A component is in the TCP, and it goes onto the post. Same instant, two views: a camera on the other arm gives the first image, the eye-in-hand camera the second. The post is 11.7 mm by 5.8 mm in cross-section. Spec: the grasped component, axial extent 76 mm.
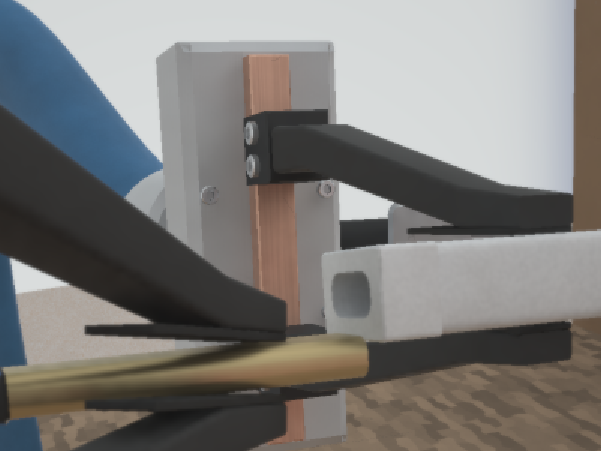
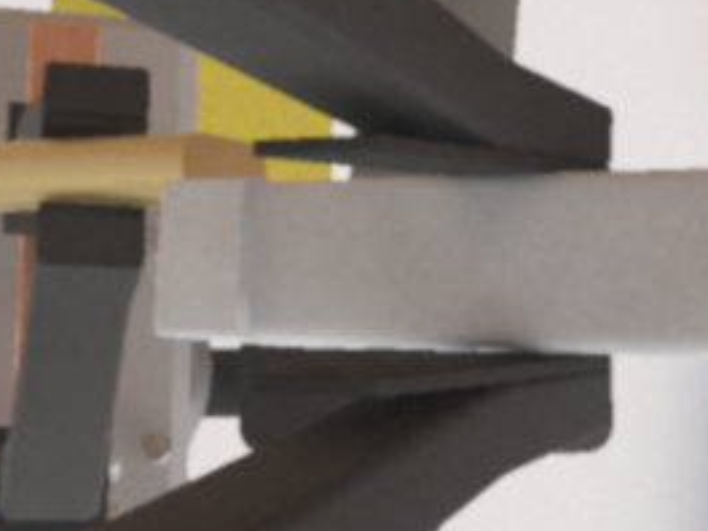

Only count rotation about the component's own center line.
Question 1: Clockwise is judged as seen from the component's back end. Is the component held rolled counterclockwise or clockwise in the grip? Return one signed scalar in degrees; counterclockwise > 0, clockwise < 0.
-5
